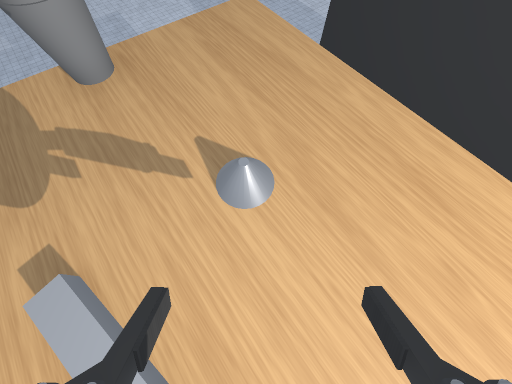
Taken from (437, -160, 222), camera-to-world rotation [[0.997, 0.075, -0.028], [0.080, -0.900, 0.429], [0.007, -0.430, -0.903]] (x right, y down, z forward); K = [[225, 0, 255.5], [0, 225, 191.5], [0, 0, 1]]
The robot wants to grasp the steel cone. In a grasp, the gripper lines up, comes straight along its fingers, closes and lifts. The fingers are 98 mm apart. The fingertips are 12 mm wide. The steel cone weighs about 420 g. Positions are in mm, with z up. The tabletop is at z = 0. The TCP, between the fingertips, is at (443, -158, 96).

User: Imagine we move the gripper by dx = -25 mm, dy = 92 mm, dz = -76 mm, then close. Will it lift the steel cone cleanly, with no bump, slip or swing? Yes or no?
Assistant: No

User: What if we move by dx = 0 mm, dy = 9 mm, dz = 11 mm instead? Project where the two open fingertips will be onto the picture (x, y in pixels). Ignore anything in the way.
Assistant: (166, 276) and (370, 275)

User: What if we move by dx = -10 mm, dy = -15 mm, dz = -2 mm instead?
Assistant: (144, 329) and (344, 328)
